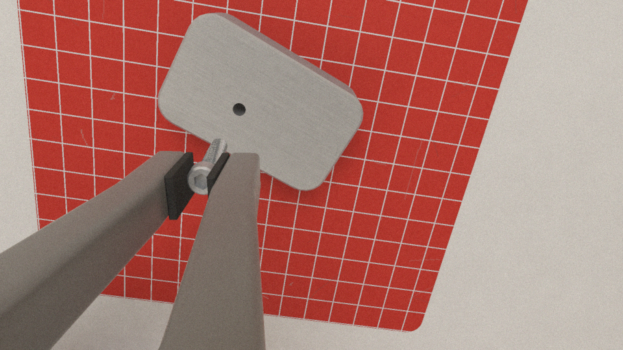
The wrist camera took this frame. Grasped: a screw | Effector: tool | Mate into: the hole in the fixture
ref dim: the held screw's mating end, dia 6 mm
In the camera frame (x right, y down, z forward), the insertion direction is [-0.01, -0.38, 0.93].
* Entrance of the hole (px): (239, 109)
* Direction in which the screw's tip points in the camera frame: [-0.05, -0.39, 0.92]
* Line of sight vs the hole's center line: 16°
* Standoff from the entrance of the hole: 59.8 mm
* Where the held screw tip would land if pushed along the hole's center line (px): (242, 108)
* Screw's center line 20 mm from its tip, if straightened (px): (207, 164)
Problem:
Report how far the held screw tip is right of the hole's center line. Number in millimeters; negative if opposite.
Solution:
1.6
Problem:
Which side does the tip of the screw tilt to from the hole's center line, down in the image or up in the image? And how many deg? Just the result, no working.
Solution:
1° up
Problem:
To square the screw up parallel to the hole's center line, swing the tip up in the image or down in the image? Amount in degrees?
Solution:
1° down
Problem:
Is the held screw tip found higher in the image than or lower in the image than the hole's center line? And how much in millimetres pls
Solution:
0.6 mm higher
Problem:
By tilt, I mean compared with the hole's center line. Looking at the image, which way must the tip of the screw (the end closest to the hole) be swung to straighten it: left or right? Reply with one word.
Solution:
right
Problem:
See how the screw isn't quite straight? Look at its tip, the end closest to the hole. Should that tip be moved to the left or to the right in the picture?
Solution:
Right
